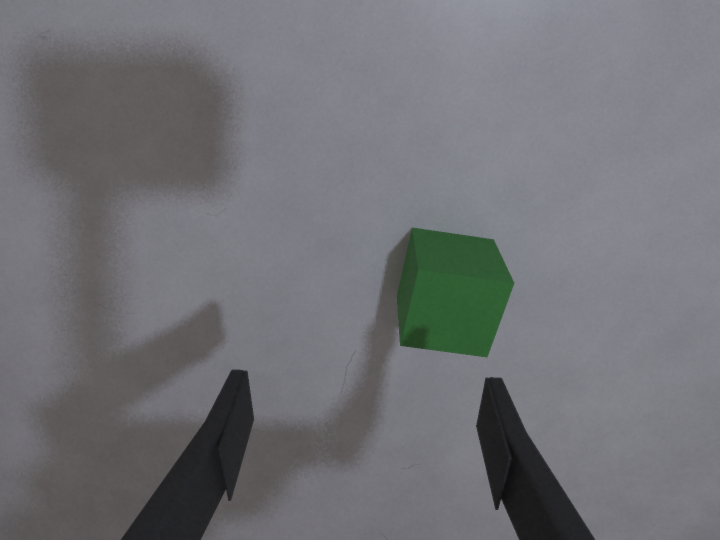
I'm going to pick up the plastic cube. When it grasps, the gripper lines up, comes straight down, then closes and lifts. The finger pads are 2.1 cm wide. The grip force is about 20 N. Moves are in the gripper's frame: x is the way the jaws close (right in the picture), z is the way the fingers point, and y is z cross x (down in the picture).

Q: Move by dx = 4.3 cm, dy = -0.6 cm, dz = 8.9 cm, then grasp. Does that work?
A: Yes.

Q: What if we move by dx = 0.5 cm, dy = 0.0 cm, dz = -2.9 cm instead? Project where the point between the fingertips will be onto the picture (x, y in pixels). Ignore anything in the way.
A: [383, 482]

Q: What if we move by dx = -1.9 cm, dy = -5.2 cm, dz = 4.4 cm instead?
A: [313, 190]
